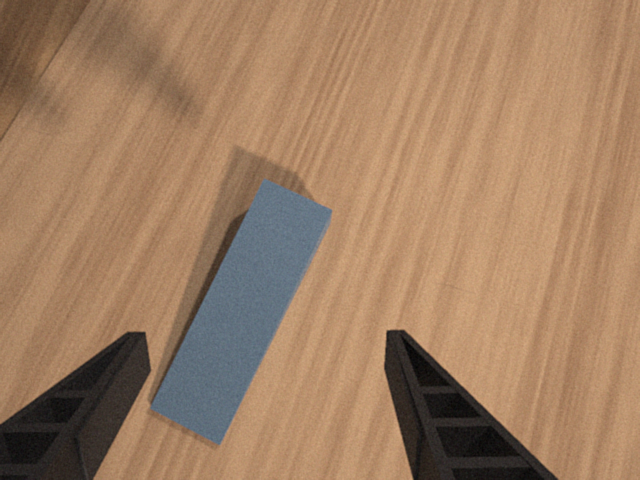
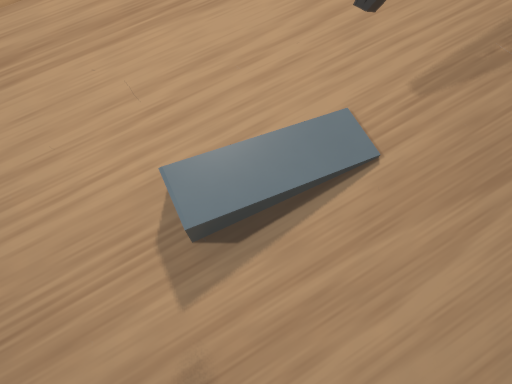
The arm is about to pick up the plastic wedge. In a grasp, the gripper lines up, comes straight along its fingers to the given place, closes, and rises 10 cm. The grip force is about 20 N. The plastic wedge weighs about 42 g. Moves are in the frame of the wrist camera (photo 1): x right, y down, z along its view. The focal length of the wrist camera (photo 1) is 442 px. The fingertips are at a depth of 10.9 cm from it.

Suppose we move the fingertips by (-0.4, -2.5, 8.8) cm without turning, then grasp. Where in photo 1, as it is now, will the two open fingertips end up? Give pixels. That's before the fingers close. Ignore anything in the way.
(215, 245) and (346, 245)

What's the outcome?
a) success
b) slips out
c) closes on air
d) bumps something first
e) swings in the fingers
b

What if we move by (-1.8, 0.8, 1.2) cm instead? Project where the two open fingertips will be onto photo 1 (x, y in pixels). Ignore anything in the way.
(99, 369) and (312, 367)

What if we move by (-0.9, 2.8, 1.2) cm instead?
(133, 443) and (347, 440)

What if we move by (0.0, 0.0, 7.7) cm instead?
(220, 304) and (358, 304)

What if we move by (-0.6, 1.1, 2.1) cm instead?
(157, 370) and (355, 368)

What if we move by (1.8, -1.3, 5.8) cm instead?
(255, 278) and (408, 277)

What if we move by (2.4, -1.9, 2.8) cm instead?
(261, 267) and (448, 267)
